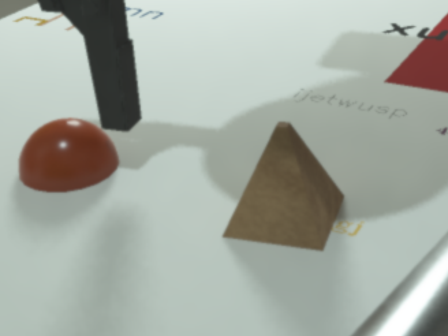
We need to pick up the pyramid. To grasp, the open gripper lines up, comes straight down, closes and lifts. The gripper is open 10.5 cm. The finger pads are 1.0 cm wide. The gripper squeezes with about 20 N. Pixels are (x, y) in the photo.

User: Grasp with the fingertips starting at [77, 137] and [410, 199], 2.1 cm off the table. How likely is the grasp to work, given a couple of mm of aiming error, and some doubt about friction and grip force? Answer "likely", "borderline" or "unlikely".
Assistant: borderline
